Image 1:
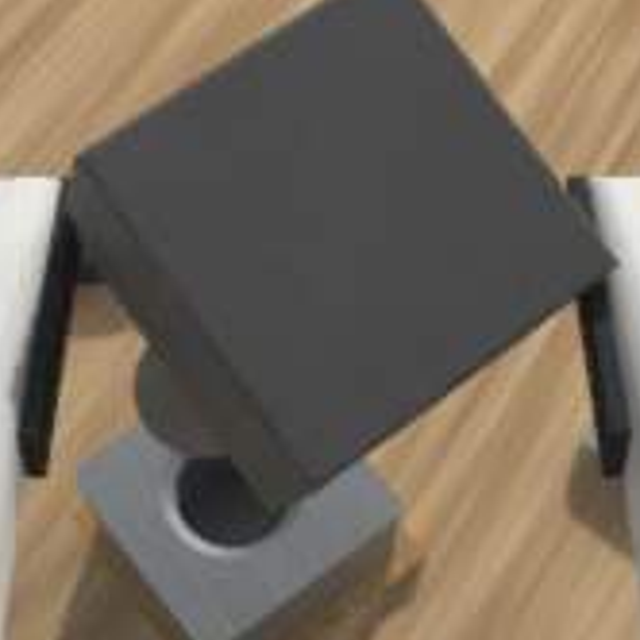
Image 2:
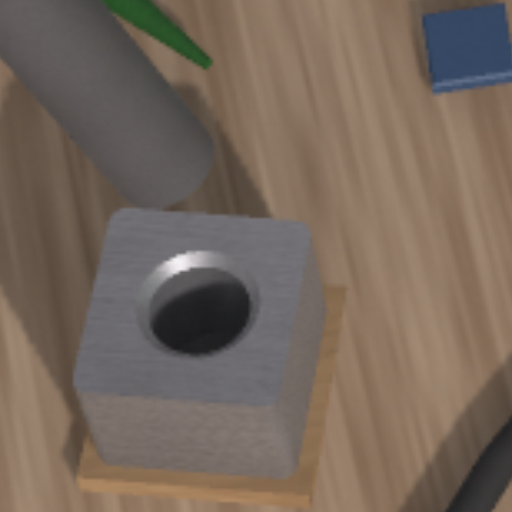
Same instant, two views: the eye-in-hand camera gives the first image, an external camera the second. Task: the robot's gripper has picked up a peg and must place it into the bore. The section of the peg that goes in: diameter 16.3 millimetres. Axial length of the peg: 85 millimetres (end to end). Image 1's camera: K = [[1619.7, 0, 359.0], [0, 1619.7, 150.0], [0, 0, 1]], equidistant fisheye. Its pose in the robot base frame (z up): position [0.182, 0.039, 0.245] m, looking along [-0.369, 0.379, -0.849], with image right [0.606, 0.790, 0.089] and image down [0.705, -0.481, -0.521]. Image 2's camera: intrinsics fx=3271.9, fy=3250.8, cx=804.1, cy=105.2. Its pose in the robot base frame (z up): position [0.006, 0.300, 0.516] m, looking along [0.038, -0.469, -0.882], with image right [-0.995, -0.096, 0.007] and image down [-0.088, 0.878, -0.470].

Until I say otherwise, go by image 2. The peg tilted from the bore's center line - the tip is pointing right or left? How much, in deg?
right, 16°
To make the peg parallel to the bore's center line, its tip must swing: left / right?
left
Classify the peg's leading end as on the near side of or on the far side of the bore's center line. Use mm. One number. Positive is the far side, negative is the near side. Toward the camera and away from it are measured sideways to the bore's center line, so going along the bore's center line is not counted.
1
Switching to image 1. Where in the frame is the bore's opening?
(232, 488)
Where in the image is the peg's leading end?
(202, 388)
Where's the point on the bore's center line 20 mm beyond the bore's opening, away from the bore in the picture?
(223, 445)
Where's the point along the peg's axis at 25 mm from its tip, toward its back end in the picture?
(232, 354)
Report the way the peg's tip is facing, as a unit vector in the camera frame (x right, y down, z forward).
[-0.22, 0.28, 0.93]
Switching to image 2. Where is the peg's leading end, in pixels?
(164, 162)
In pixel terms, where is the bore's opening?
(197, 304)
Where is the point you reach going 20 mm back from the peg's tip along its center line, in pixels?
(107, 95)
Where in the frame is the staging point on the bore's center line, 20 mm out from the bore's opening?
(180, 241)
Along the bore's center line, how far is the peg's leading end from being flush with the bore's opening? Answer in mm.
42 mm
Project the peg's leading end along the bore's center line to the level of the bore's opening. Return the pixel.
(202, 300)
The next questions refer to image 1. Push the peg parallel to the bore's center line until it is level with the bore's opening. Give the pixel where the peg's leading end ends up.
(224, 488)
